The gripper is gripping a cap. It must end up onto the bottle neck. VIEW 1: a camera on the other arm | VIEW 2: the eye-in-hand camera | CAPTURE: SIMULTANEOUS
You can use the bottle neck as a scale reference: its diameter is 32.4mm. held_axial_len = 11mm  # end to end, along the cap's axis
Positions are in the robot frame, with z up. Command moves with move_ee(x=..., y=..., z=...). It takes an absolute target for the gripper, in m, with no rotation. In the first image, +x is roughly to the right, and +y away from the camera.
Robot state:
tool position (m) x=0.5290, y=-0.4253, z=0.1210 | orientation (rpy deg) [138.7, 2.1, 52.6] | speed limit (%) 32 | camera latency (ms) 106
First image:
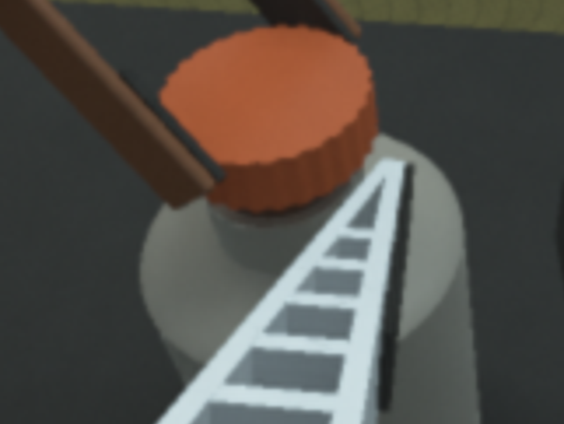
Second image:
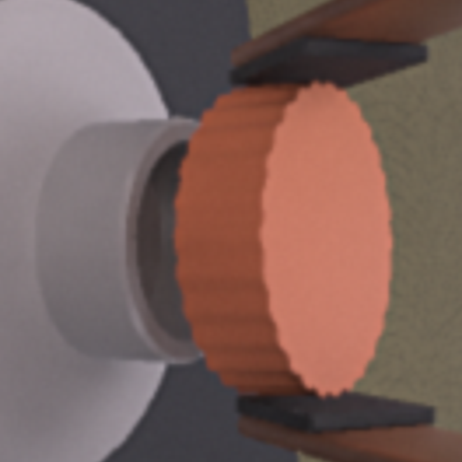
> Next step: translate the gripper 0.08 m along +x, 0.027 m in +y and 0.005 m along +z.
move_ee(x=0.6090, y=-0.3983, z=0.1260)
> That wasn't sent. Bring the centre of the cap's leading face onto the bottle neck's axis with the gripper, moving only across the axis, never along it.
move_ee(x=0.5281, y=-0.4247, z=0.1210)
